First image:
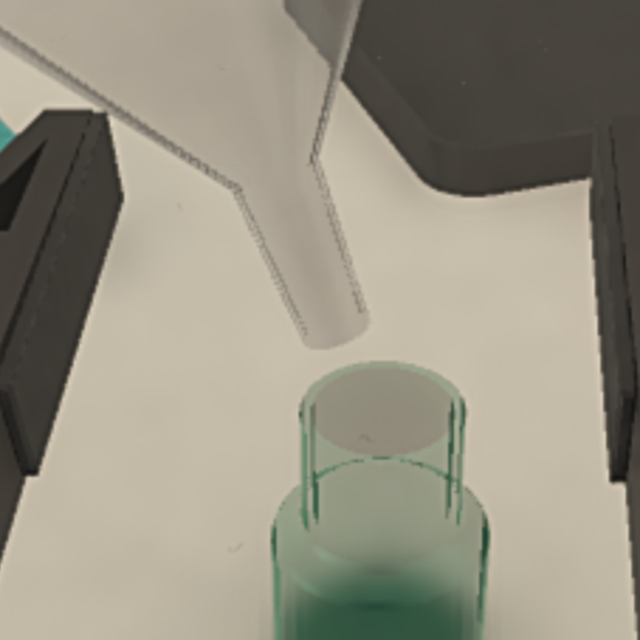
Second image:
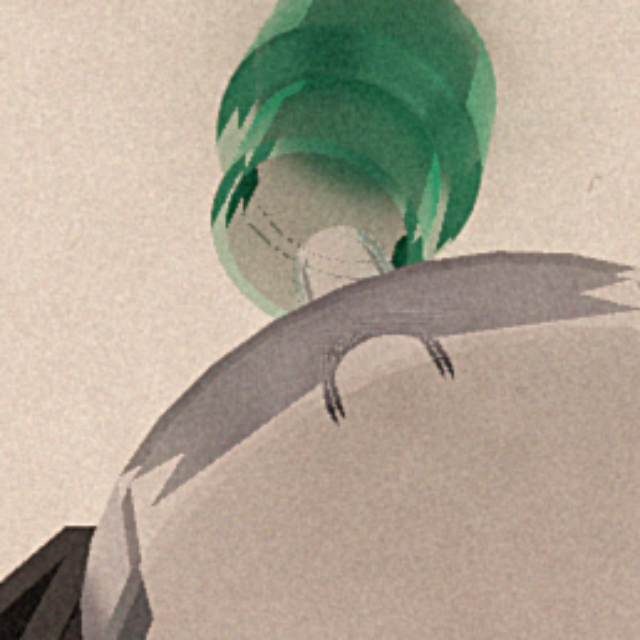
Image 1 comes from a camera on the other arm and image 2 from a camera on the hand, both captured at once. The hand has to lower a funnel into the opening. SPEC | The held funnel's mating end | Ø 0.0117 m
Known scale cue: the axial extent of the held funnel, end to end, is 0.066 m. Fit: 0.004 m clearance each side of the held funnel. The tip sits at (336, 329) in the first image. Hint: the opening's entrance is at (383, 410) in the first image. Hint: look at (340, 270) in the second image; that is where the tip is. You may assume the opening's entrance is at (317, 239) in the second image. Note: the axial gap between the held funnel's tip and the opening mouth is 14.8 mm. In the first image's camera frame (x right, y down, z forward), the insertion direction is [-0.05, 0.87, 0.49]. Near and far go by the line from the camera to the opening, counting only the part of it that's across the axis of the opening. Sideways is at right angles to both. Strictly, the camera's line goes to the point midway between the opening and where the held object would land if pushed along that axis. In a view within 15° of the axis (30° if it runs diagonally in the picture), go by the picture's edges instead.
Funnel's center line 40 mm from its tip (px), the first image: (227, 52)
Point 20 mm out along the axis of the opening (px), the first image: (385, 288)
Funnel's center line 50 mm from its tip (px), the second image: (462, 555)
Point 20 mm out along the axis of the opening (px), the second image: (282, 329)
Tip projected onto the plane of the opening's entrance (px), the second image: (363, 206)
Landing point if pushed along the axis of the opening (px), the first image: (336, 419)
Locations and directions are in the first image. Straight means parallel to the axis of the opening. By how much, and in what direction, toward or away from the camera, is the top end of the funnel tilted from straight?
6° away from the camera
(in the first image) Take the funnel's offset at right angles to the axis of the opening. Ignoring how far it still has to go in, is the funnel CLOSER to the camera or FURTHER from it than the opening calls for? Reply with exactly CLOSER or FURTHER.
CLOSER
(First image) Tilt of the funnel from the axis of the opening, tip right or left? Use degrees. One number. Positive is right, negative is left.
19
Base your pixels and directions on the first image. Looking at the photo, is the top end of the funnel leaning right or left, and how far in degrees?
Left, 19°
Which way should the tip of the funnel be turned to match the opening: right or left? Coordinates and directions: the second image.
Right
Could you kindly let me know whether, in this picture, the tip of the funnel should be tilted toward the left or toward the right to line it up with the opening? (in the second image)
The tip should be tilted toward the right.
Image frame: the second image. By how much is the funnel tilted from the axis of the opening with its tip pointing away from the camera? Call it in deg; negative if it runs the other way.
9
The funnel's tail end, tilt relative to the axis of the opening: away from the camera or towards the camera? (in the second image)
Towards
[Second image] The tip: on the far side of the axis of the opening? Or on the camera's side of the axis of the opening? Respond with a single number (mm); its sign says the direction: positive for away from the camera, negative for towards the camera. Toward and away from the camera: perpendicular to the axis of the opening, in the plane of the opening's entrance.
-5.8
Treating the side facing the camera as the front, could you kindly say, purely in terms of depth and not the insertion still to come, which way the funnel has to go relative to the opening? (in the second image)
Toward the back
